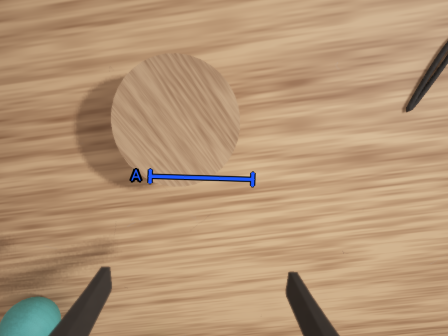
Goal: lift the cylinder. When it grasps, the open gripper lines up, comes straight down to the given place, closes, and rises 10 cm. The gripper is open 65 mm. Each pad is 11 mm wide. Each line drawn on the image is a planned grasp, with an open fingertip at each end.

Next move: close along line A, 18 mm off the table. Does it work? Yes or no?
No
